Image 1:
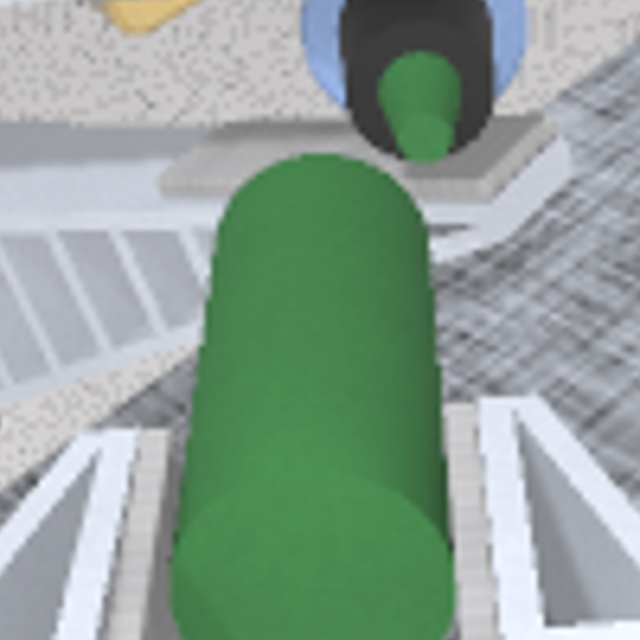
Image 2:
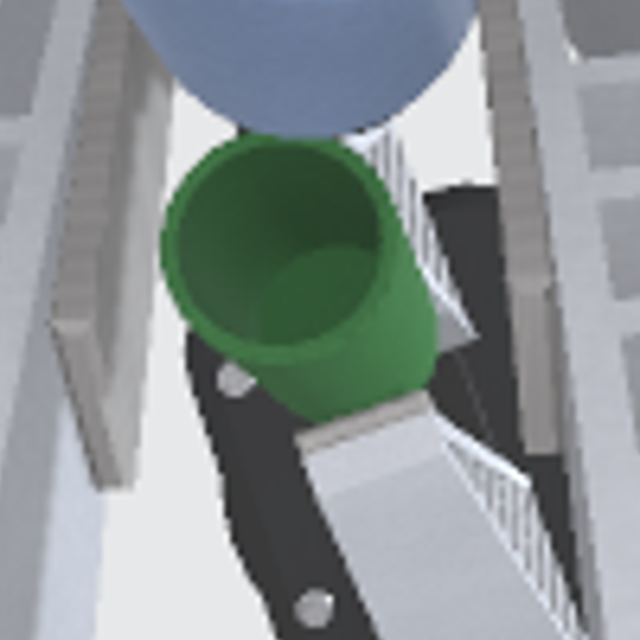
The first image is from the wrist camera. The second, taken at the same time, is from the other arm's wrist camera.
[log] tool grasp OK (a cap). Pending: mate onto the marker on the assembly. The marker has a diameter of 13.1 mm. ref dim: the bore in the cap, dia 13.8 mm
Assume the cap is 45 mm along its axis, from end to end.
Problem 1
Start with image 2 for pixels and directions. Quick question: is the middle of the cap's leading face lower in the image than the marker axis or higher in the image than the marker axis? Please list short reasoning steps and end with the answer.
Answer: Leading end at (278, 243), marker at (353, 85)
Gap along the axis ≈ 0.2 mm
Pushed straight on, it lands at (278, 243)
Its miss has a component of 154.7 px down in the image
Scale that way ≈ 14.57 px/mm
Offset = 154.7 / 14.57 = 10.6 mm
So: lower

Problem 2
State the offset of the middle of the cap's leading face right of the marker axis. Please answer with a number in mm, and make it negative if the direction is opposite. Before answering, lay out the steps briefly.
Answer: Leading end at (278, 243), marker at (353, 85)
Gap along the axis ≈ 0.2 mm
Pushed straight on, it lands at (278, 243)
Its miss has a component of 76.6 px left
Scale that way ≈ 14.91 px/mm
Offset = 76.6 / 14.91 = 5.1 mm
So: -5.1

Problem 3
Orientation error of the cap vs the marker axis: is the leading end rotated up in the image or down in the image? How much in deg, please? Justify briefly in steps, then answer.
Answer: Leading end at (278, 243)
30 mm back along its center line: (328, 311)
If it were straight, that would be at (328, 311)
The difference has a component of 0.0 px down in the image
At about 12.22 px/mm, that's 0.0 / 12.22 = 0.0 mm
Its tail end leans asin(0.0 / 30) = 0° that way
So: 0 degrees

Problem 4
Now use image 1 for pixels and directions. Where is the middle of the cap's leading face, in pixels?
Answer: (322, 251)

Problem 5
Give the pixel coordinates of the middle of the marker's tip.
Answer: (424, 138)

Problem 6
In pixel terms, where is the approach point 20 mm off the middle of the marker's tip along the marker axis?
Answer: (434, 254)

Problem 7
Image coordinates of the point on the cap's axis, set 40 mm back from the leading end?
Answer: (313, 543)

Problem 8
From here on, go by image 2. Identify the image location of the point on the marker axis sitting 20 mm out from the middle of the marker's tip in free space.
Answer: (379, 152)

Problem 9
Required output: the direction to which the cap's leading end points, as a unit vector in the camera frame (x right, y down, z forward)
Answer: [-0.14, -0.37, -0.92]

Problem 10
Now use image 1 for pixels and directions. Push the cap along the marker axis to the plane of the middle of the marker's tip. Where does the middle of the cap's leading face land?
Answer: (322, 250)

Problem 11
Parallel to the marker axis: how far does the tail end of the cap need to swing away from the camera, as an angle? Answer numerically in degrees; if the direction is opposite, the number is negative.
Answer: 0
